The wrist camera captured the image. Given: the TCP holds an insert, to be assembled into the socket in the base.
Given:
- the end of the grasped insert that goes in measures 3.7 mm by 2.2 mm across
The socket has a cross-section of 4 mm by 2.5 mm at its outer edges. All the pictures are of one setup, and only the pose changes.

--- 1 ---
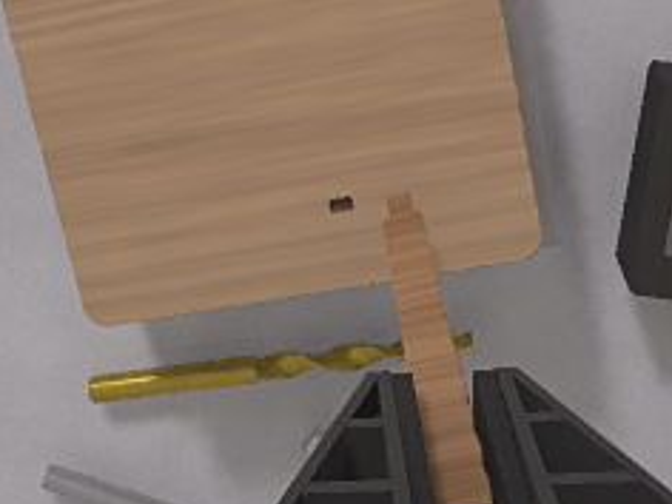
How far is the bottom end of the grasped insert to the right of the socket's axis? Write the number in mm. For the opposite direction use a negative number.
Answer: +9
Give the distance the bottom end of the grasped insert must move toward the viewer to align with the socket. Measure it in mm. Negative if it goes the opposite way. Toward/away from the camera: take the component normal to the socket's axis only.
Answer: -3
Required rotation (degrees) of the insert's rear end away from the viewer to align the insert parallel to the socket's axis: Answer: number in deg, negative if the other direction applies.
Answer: -3
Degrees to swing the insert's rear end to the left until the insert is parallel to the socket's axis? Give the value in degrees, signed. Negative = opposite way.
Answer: +7

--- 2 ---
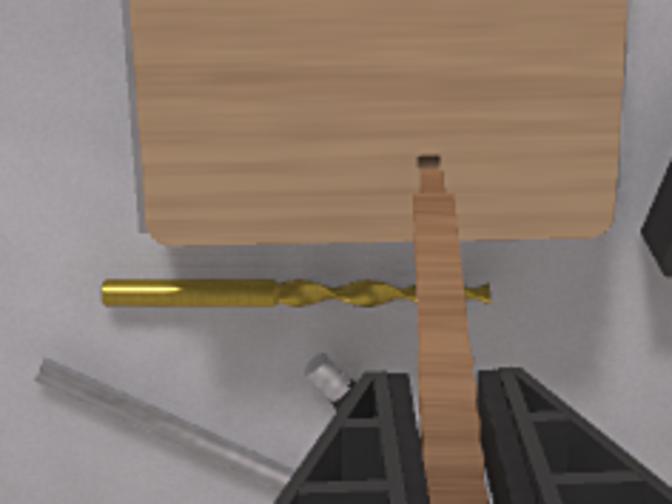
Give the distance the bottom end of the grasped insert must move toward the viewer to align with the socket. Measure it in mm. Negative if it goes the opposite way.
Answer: 0
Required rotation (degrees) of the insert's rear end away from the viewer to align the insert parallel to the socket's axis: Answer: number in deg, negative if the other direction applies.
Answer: -2
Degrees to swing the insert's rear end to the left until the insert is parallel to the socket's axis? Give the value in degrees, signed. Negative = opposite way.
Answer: -4

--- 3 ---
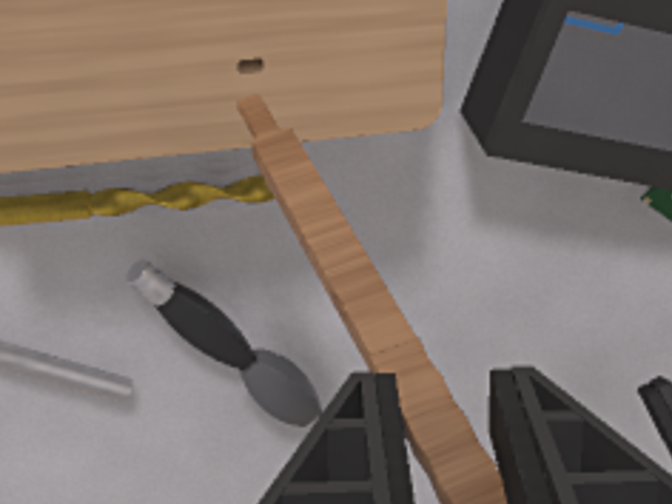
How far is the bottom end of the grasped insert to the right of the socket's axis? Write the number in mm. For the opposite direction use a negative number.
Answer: -2
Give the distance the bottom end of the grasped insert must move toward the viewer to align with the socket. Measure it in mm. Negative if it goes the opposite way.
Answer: +2
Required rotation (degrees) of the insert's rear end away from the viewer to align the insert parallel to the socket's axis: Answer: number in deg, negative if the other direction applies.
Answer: -14
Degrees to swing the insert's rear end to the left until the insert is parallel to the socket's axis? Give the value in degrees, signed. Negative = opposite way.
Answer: +9

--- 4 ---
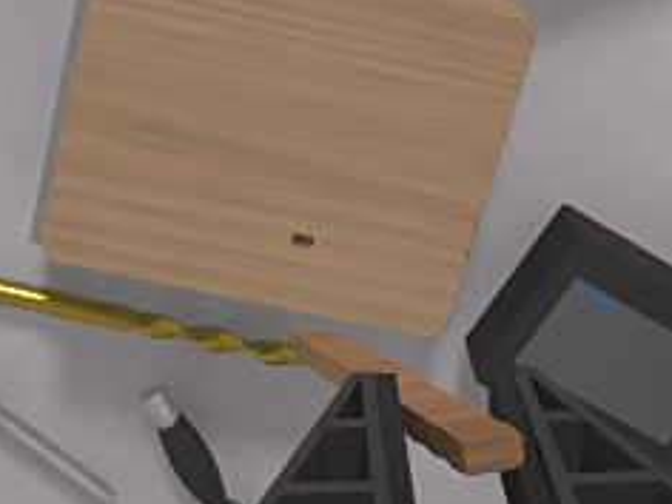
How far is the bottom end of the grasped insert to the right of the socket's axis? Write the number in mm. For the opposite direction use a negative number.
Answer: -1
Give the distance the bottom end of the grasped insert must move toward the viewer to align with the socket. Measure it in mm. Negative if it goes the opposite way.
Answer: +1
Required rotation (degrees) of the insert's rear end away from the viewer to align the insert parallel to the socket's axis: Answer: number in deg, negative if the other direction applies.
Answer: +21
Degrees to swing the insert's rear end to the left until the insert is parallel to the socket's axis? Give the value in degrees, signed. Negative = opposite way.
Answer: +14

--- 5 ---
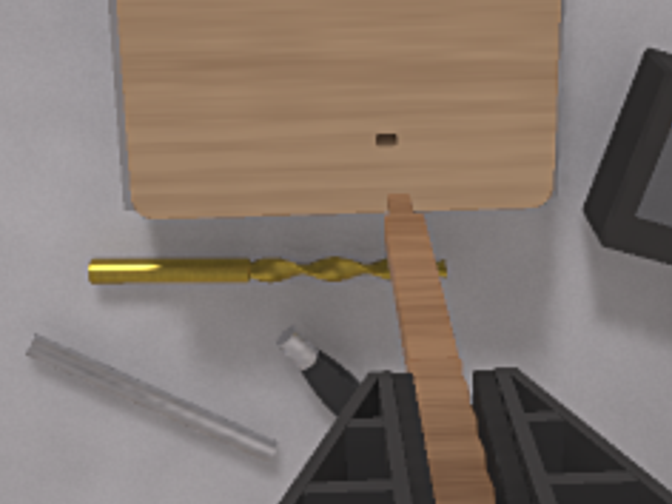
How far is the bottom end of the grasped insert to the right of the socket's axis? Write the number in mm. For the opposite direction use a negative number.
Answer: 0
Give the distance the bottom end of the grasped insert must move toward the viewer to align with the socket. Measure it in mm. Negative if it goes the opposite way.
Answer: 0
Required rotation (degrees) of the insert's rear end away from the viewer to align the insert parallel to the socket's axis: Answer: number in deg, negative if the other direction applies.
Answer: 0
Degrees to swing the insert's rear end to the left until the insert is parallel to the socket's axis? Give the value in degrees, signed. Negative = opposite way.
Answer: 0
